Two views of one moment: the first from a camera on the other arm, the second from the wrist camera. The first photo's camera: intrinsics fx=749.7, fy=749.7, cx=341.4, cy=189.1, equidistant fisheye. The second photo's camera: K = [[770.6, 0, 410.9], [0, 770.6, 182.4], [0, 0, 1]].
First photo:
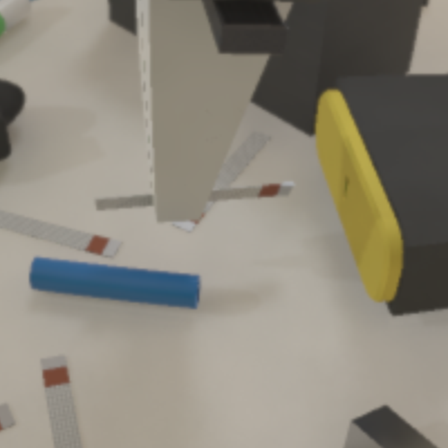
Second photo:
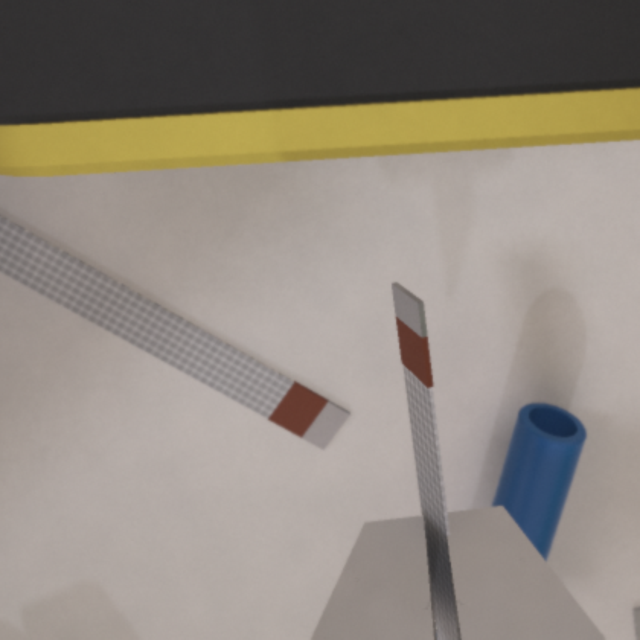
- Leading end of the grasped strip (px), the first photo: [291, 188]
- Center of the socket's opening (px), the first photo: [345, 188]
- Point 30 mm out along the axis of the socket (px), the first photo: [251, 196]
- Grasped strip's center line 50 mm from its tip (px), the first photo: [126, 202]
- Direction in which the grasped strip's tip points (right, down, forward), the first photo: [0.94, -0.08, 0.35]
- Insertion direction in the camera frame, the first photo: [0.96, -0.08, 0.27]
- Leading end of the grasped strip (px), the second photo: [406, 292]
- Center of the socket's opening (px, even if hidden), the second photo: [383, 126]
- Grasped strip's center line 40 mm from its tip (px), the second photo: [444, 597]
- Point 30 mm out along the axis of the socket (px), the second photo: [399, 373]
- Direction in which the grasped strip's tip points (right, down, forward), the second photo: [-0.11, -0.97, -0.23]
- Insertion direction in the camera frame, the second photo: [-0.05, -0.96, -0.29]
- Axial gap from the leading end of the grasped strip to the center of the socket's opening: 18.1 mm
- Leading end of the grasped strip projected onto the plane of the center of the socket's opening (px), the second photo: [397, 132]
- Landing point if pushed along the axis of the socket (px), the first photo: [348, 184]

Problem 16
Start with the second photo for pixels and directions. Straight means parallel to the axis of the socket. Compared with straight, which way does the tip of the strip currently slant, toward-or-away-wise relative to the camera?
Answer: Away from the camera

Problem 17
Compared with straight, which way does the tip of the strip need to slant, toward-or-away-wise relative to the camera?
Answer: Toward the camera

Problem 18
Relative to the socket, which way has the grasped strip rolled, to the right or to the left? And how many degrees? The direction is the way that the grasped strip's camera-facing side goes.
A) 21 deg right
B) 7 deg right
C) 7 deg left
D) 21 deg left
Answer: A

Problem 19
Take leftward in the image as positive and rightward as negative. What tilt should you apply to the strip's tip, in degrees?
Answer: -3°

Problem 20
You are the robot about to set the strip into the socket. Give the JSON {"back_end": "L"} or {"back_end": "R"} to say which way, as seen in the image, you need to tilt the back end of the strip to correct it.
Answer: {"back_end": "L"}

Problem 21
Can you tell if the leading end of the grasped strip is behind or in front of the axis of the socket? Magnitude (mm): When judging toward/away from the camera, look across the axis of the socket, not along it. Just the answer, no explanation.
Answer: In front, 3.1 mm

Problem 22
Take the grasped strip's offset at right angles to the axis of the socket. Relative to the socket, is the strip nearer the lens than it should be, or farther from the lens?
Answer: Nearer

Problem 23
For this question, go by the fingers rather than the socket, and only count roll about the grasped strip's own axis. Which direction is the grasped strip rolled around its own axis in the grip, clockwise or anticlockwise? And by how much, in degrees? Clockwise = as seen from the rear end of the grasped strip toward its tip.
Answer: Clockwise, 21 deg
